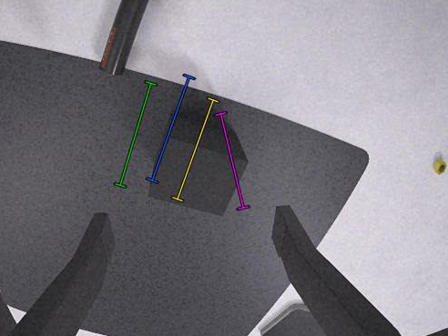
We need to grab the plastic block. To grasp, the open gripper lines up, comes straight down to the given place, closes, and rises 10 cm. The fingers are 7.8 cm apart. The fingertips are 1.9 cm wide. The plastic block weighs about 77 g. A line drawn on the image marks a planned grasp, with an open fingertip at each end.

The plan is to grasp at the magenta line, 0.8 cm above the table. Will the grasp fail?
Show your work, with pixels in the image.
Open fingertips: (220, 113) and (243, 207)
Way in: clear.
The fingers overlap it by 3.6 cm from their tips.
They meet a corner or a slope.
That's too steep for friction to hold.
Answer: Yes.
